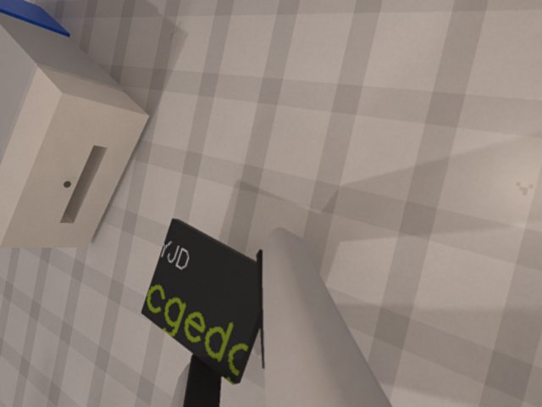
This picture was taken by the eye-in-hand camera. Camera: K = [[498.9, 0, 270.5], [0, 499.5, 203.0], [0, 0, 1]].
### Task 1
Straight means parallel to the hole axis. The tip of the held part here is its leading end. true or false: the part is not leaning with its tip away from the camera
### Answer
false
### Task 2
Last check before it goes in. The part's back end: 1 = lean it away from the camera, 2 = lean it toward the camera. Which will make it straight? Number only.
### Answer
1
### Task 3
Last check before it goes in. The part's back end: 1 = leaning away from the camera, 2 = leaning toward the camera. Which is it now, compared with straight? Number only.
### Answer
2
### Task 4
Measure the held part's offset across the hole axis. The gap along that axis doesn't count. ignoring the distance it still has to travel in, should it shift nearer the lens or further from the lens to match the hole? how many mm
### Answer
further from the lens, 4.2 mm
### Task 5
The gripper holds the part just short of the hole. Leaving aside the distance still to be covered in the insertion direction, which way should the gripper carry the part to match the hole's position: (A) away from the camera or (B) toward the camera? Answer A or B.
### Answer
A
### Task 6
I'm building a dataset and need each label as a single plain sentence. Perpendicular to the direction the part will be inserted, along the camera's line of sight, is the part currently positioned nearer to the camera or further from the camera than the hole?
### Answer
It is positioned nearer to the camera.
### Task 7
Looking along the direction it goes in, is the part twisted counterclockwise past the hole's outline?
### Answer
No.
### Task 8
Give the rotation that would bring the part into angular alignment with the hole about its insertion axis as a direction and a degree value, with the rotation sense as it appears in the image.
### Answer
anticlockwise 3 deg
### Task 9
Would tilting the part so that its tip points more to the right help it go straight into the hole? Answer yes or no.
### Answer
yes
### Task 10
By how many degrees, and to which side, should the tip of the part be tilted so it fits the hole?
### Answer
12° to the right
